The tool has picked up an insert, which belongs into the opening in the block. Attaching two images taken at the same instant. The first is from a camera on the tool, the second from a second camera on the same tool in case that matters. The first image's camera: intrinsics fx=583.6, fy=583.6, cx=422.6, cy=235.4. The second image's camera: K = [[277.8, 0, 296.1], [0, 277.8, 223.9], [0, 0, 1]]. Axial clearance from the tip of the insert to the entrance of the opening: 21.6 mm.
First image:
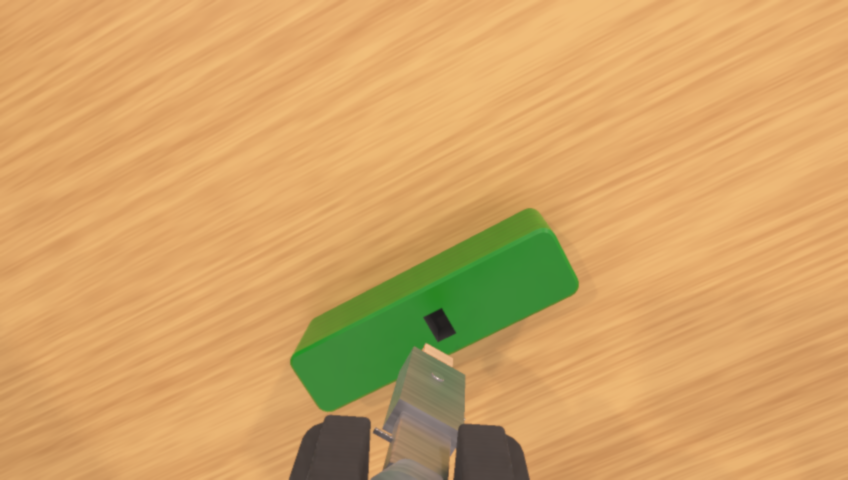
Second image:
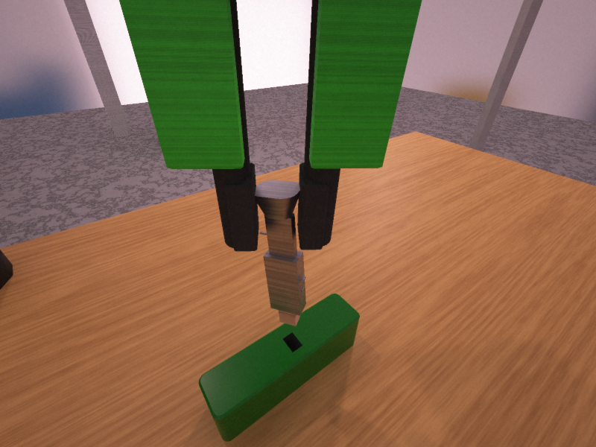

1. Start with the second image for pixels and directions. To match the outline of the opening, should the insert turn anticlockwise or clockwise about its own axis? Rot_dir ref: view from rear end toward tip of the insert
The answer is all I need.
Clockwise
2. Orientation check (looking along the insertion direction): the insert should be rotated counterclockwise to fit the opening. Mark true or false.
False
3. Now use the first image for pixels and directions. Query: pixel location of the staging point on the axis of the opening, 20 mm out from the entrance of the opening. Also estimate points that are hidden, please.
(439, 353)
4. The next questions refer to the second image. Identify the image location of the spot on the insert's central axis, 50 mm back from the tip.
(281, 239)
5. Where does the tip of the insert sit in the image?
(289, 320)
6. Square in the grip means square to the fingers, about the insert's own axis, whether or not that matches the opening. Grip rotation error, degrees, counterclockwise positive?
-24.9°
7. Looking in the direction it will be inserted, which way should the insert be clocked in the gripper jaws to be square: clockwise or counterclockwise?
Counterclockwise
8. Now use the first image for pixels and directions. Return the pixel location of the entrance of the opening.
(439, 325)
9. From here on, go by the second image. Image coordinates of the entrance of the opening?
(292, 342)
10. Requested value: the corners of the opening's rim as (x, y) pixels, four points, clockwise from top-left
(282, 338), (292, 332), (302, 345), (292, 352)
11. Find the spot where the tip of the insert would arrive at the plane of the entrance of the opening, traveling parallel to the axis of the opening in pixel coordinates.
(290, 343)
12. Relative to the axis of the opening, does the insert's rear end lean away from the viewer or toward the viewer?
Away
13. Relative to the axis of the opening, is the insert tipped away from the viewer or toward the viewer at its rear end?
Away
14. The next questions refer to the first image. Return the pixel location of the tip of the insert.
(434, 358)
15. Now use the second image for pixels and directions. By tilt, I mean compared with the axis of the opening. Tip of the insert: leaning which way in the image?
Right
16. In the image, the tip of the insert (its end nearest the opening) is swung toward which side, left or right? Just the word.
right
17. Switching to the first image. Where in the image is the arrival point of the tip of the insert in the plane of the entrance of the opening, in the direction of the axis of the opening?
(435, 327)
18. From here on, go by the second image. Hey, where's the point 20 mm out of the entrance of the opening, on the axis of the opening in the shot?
(292, 320)
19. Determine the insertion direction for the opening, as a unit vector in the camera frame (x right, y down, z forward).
[0.00, 0.81, 0.59]
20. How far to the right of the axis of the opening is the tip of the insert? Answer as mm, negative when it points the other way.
-1.2
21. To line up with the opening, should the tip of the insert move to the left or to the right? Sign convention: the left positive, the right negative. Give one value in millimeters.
-1.2
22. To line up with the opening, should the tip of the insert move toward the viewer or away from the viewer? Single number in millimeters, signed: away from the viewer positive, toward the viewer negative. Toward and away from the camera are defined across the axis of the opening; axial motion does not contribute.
0.9
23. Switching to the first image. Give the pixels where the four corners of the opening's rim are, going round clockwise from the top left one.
(422, 317), (441, 307), (456, 333), (437, 342)
